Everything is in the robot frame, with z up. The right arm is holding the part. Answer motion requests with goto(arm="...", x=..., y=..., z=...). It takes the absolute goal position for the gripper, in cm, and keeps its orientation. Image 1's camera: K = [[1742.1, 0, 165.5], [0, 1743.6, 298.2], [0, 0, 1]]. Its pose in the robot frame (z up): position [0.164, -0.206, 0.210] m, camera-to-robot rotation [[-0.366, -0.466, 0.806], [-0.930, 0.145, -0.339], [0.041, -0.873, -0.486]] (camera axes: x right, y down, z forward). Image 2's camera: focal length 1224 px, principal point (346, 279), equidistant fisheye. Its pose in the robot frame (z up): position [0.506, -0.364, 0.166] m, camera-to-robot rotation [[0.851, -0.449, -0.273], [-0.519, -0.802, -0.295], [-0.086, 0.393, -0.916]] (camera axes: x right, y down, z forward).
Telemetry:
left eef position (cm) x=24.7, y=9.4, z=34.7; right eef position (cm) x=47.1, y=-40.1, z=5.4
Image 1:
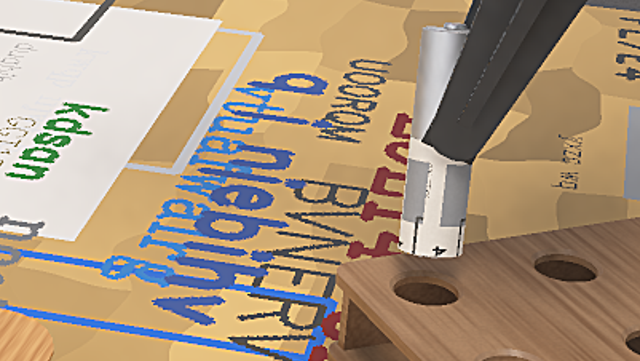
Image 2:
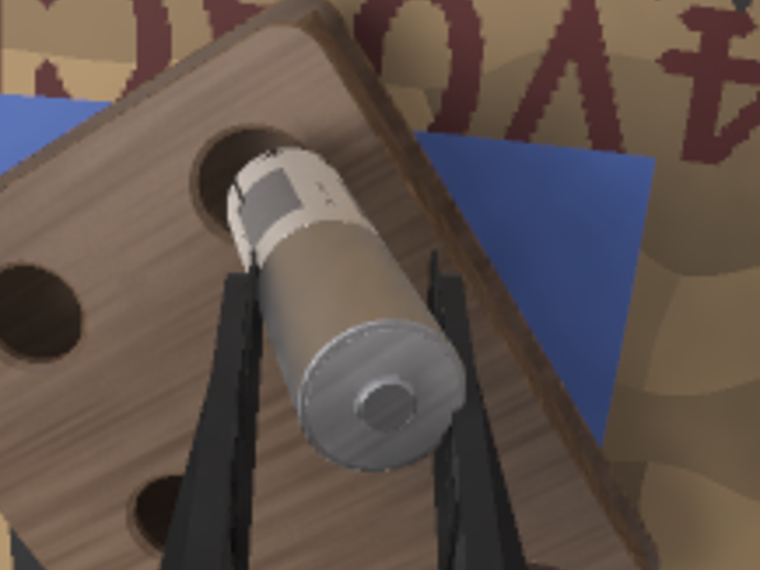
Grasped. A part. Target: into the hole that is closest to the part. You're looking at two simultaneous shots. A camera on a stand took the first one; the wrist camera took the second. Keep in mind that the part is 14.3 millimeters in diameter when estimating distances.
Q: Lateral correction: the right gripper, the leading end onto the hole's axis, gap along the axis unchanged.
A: goto(arm="right", x=46.7, y=-39.9, z=5.4)
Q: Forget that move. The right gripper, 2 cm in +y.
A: goto(arm="right", x=47.1, y=-38.1, z=5.4)
